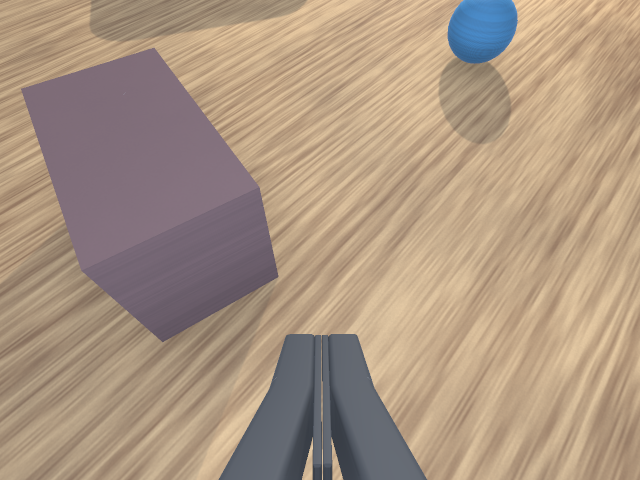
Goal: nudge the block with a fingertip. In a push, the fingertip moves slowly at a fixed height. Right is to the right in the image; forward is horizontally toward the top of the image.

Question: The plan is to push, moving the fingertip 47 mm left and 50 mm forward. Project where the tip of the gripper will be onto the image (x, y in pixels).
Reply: [191, 216]

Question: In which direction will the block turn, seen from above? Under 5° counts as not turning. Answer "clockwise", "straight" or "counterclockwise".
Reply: straight

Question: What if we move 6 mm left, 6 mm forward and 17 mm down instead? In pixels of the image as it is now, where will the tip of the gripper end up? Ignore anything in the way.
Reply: [305, 353]

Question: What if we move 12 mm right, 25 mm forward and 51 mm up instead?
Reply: [377, 160]

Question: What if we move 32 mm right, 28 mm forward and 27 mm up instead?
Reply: [442, 219]

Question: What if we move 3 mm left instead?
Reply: [312, 356]

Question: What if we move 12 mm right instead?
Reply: [364, 356]

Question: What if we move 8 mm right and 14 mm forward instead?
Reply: [349, 308]

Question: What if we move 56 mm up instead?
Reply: [321, 252]
